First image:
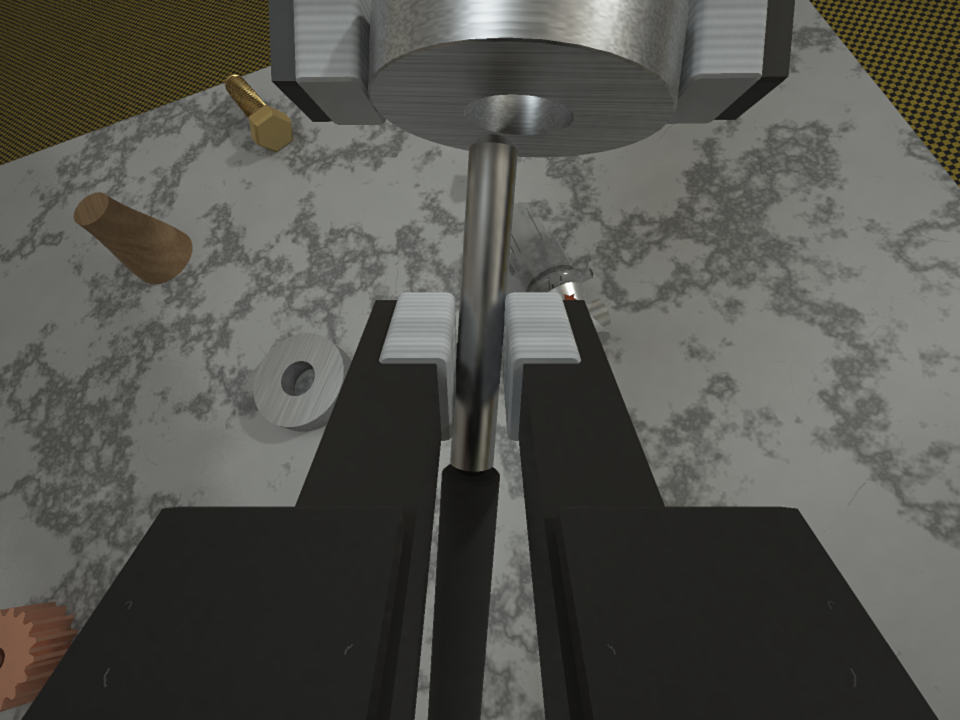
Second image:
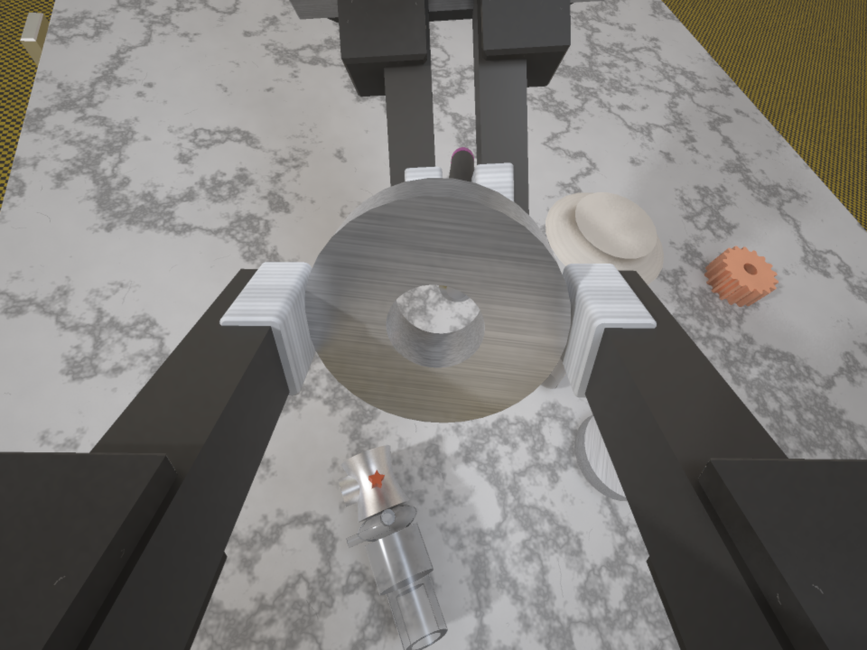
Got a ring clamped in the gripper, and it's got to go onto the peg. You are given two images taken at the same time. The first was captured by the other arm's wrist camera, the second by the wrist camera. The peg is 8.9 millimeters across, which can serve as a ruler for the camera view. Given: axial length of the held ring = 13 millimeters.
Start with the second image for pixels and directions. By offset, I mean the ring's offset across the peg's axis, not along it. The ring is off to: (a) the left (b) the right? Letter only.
a

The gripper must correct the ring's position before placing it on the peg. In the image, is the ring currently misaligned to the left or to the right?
To the left
